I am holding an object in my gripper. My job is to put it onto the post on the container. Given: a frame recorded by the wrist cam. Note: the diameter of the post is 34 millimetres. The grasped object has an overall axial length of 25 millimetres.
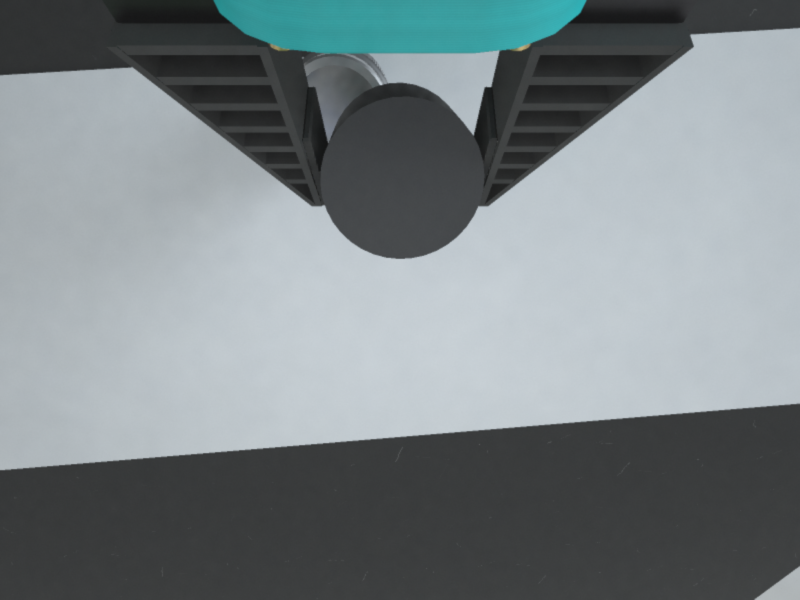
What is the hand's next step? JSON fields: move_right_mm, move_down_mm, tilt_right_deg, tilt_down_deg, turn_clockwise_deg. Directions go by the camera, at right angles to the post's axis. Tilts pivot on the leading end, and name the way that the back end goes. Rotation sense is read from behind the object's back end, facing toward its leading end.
{"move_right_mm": -18.2, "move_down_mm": -7.9, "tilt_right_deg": 1, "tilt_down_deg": 0, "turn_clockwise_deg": 0}
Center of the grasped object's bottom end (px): [398, 157]
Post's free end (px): [337, 114]
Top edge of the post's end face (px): [333, 56]
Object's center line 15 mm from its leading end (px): [400, 173]
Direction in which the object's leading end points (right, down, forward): [-0.05, -0.55, 0.83]
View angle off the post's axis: 10°
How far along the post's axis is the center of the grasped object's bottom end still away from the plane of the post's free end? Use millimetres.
Unclear when looking along the axis: roughly 13 to 29 mm. A side view would help.
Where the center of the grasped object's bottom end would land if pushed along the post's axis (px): [393, 139]
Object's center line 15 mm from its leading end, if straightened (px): [401, 173]
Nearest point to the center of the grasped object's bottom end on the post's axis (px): [332, 129]
